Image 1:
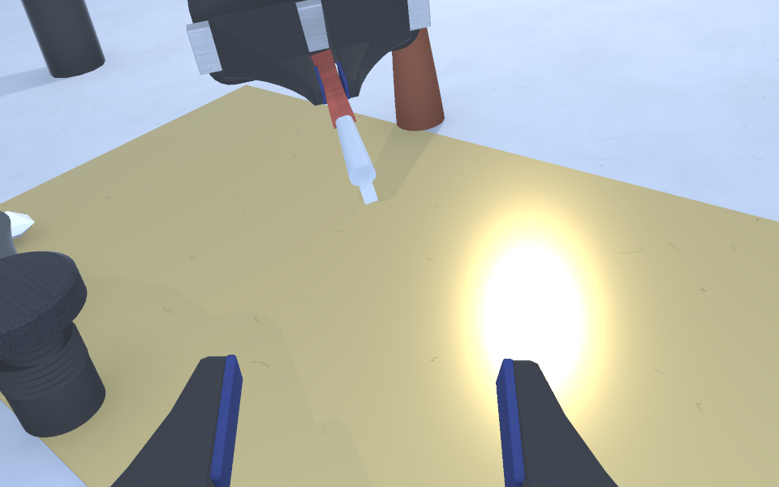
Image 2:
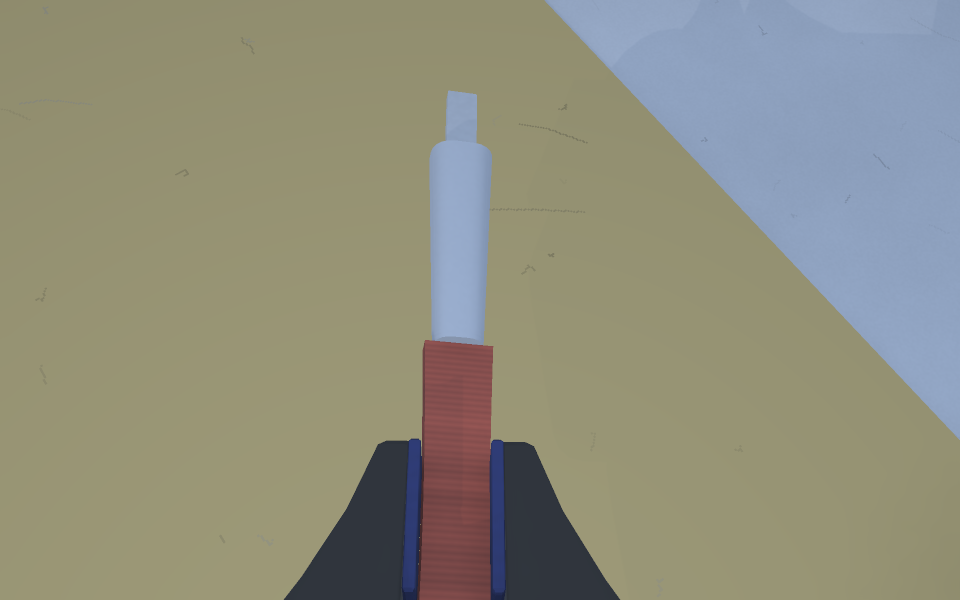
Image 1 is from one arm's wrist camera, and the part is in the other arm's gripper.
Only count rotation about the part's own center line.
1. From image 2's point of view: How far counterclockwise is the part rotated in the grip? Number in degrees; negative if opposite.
-8

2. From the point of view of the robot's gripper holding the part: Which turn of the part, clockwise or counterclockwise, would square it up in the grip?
counterclockwise

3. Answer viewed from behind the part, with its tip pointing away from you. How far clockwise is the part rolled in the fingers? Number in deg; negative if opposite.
8
